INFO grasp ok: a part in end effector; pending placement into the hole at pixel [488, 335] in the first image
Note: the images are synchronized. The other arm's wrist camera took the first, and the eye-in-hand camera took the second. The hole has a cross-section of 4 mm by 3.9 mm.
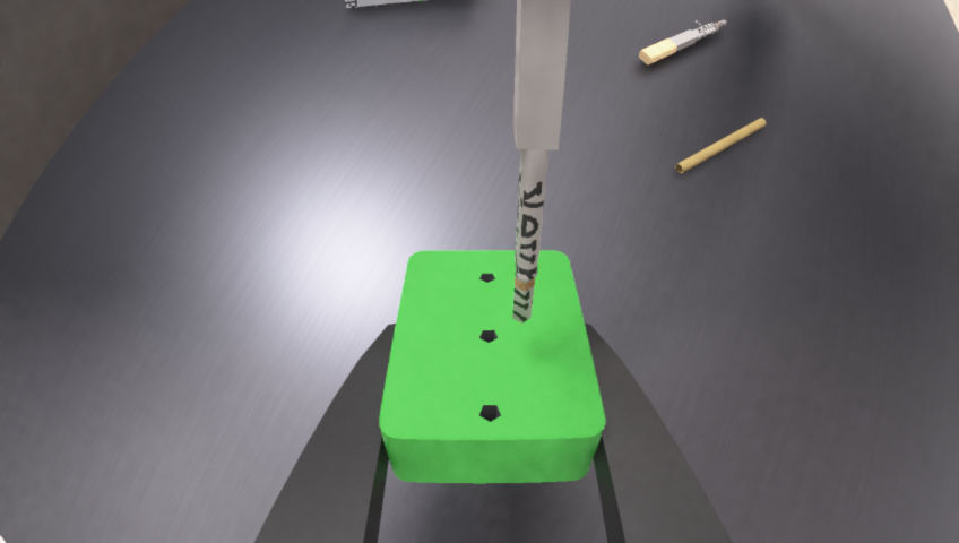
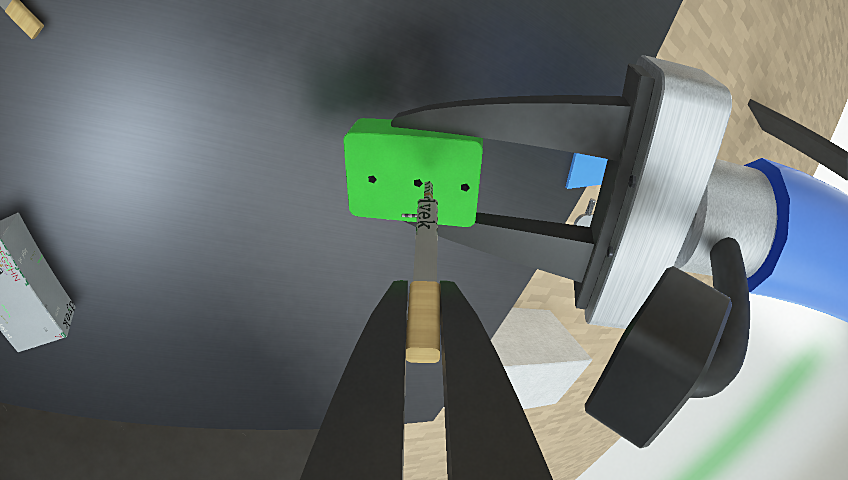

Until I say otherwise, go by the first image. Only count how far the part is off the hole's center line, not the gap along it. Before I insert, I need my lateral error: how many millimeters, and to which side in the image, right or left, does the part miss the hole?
6.2 mm, right

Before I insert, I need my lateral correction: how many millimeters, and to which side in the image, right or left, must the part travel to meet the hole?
6.2 mm, left

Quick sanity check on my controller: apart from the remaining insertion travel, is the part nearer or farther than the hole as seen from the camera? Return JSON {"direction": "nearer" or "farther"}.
{"direction": "nearer"}

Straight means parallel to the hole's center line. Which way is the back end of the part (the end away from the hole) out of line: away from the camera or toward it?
Toward it
